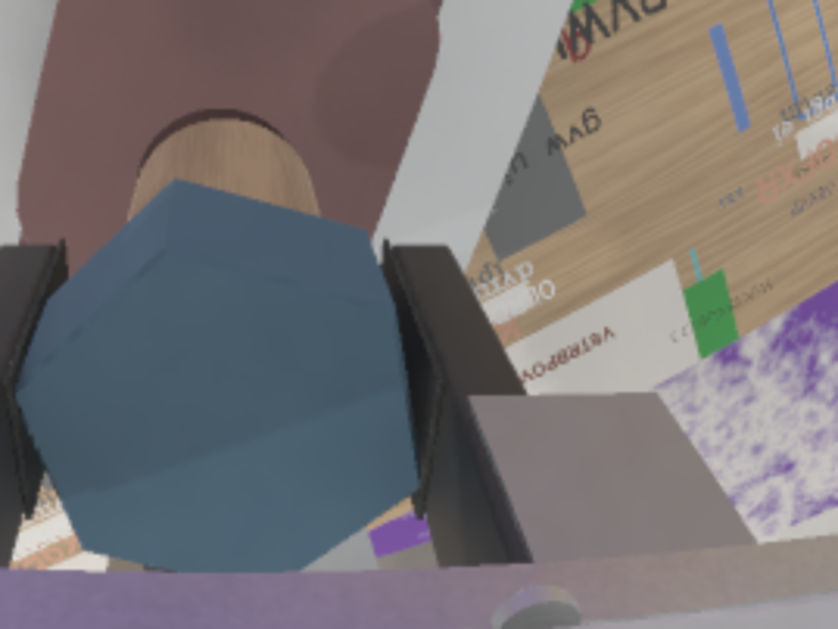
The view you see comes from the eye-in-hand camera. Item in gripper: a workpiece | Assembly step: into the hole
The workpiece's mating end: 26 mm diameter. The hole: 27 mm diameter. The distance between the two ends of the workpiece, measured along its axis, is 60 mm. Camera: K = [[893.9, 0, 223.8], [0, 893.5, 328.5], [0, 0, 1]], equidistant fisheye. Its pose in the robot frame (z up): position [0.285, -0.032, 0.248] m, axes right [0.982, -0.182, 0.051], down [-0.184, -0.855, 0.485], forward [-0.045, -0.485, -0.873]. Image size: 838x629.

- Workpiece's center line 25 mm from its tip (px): [224, 273]
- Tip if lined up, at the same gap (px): [223, 220]
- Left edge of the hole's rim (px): [137, 199]
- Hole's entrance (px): [218, 187]
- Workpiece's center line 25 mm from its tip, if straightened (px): [234, 273]
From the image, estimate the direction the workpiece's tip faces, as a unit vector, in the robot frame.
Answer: [0.05, -0.01, -1.00]
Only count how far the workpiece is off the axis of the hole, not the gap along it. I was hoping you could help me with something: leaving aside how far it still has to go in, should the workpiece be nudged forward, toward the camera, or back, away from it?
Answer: back
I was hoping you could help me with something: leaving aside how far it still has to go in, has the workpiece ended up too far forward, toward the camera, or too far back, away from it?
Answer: forward
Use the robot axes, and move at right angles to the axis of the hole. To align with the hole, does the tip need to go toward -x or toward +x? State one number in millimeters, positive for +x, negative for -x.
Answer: -0.8
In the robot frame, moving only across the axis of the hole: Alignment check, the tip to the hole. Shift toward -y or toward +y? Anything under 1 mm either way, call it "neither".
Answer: -y
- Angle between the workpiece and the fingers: 0°
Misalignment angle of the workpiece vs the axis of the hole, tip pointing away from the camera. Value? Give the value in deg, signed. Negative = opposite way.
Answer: 1
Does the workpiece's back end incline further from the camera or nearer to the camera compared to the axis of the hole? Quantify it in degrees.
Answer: 1° nearer
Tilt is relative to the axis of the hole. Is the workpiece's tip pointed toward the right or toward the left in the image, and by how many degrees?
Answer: Toward the right, 3°
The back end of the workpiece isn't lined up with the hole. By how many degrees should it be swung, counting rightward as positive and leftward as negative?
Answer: +3°
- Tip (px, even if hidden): [224, 200]
